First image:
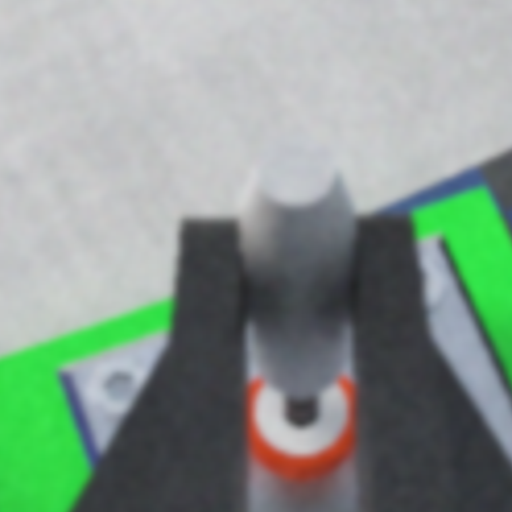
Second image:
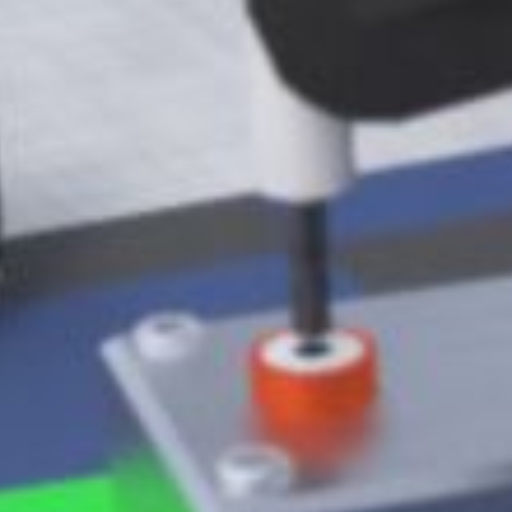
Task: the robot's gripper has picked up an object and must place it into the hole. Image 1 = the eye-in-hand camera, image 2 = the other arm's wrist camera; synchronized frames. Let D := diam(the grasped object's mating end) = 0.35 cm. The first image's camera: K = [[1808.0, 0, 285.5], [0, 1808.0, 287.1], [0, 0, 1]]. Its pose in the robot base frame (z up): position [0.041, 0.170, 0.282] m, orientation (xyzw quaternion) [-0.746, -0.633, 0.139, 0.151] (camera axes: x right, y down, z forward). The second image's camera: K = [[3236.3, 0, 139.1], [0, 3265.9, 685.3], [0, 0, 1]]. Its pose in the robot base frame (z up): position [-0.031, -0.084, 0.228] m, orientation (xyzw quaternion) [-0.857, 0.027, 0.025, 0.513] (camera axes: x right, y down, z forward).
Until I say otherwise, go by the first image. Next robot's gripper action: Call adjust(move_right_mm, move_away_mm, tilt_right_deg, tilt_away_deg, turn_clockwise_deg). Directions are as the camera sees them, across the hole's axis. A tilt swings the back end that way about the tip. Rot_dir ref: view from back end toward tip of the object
adjust(0.0, 0.1, 0, 0, 0)
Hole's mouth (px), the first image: (301, 410)
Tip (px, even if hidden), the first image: (301, 406)
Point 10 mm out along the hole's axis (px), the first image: (300, 373)
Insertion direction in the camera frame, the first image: [0.02, 0.40, 0.92]
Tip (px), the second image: (312, 335)
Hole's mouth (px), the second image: (312, 350)
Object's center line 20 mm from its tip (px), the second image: (302, 113)
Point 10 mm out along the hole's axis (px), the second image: (307, 241)
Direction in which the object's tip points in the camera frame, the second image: [0.07, 0.88, 0.47]
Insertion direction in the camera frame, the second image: [0.07, 0.88, 0.47]
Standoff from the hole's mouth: 1.4 mm
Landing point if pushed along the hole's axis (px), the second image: (313, 350)
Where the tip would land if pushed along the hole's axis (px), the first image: (301, 411)
